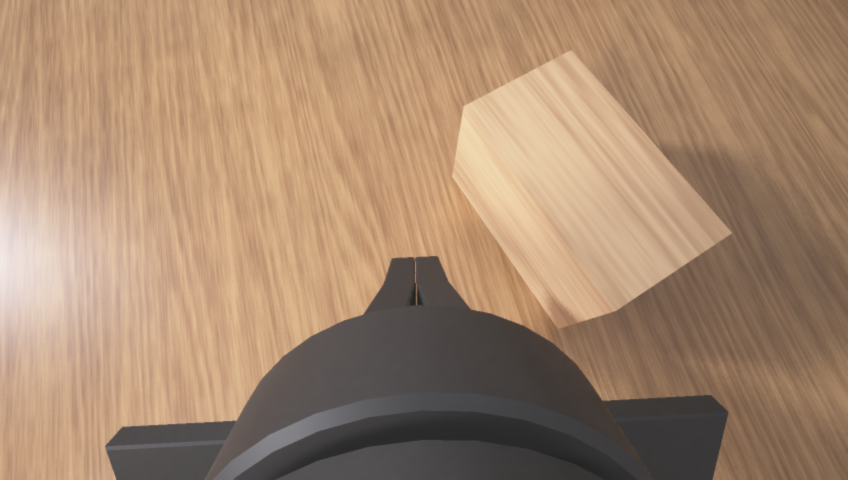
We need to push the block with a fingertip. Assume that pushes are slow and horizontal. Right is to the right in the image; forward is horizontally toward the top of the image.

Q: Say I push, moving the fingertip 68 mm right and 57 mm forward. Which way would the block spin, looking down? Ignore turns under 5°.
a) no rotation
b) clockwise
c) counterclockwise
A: b
